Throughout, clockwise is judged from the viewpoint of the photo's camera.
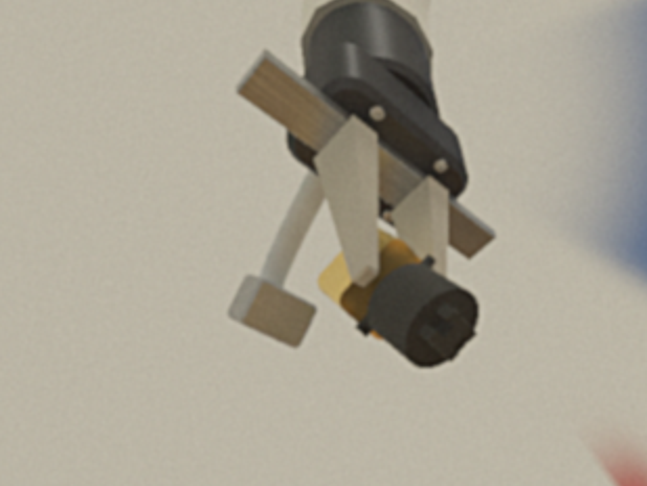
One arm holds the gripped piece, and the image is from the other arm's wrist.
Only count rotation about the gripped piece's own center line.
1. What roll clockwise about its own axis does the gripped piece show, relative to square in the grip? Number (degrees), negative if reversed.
12
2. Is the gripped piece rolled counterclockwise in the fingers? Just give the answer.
No
